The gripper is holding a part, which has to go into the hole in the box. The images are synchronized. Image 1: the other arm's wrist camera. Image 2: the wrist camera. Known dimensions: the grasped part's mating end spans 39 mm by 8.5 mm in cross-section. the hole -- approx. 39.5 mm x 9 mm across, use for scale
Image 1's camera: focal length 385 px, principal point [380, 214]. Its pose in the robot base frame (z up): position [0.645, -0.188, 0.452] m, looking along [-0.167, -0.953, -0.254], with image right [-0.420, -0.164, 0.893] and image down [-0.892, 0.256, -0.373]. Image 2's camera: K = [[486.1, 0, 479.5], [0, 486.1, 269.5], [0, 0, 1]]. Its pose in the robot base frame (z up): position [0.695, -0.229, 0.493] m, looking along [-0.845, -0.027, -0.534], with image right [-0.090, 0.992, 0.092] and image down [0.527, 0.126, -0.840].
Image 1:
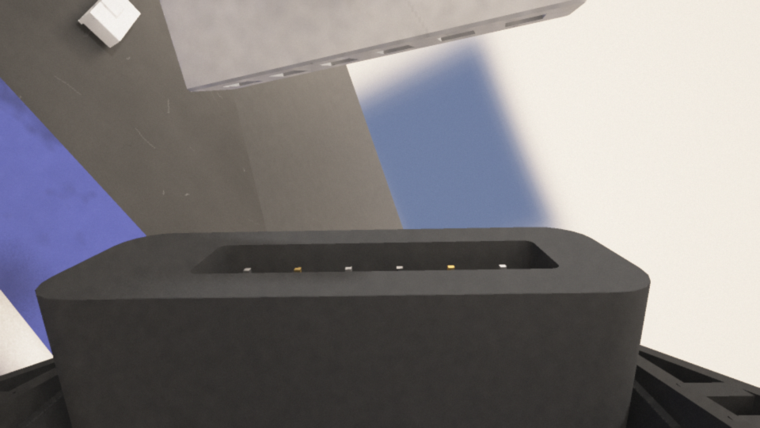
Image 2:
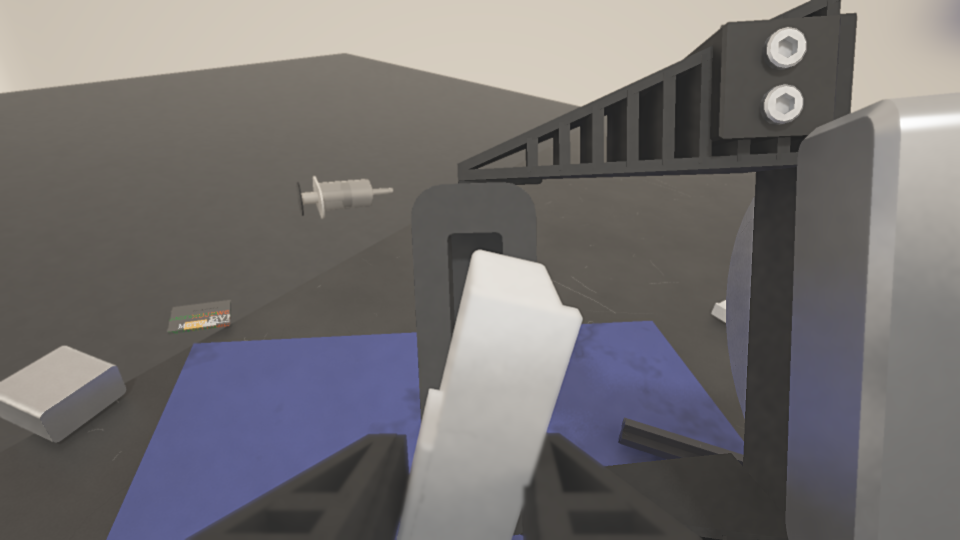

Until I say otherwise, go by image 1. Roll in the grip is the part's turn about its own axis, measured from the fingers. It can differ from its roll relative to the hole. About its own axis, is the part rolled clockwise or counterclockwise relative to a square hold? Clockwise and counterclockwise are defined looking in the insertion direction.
Clockwise
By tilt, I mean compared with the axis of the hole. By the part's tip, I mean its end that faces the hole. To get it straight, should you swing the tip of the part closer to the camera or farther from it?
closer
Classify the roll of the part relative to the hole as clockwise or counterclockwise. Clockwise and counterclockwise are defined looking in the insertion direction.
Clockwise
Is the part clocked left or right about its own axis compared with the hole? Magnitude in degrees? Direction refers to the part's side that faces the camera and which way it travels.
Left, 15°
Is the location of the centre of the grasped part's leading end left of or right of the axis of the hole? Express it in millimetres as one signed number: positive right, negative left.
-0.1
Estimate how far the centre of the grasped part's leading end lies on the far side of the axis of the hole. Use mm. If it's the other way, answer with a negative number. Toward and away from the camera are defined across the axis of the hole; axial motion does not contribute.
-0.2
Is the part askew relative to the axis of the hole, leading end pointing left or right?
Right
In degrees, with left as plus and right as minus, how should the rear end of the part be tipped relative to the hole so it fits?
-9°
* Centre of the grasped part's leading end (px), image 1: [367, 56]
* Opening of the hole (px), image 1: [373, 255]
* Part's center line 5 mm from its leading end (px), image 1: [357, 1]
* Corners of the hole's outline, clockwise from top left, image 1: [185, 274], [221, 245], [530, 240], [562, 268]
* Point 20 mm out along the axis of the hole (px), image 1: [368, 72]
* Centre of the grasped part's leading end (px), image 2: [471, 404]
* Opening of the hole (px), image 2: [478, 350]
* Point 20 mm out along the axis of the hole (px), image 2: [470, 398]
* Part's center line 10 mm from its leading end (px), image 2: [470, 457]
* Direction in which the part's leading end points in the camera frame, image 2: [0.00, -0.29, 0.96]
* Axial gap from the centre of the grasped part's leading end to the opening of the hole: 21.6 mm
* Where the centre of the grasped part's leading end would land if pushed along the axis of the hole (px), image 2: [479, 351]
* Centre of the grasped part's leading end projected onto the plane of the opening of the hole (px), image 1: [372, 256]
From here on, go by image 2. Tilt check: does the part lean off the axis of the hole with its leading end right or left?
Left
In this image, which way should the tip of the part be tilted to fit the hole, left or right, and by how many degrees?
Right, 4 degrees
